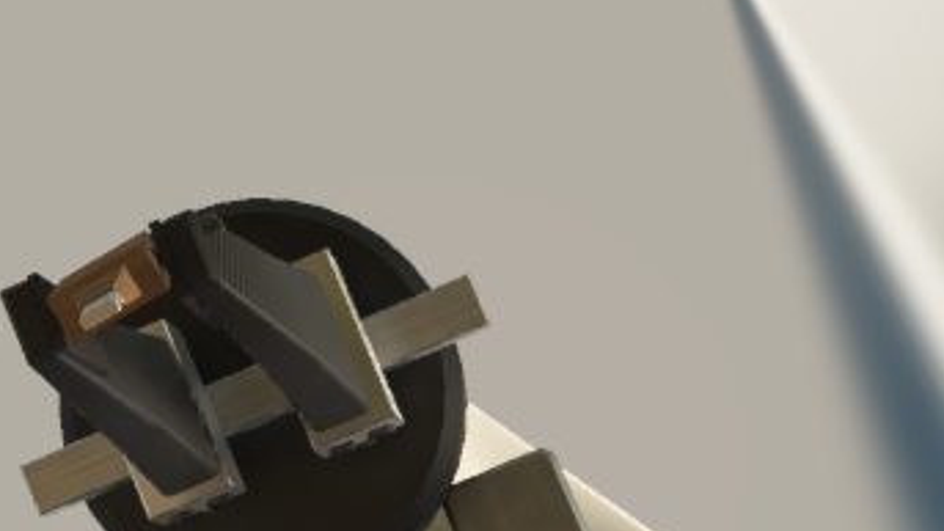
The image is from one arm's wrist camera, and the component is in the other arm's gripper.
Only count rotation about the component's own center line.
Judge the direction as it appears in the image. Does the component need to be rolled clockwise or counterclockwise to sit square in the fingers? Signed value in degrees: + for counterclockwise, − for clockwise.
-7
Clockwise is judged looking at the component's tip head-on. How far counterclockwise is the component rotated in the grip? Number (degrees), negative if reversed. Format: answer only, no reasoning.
7
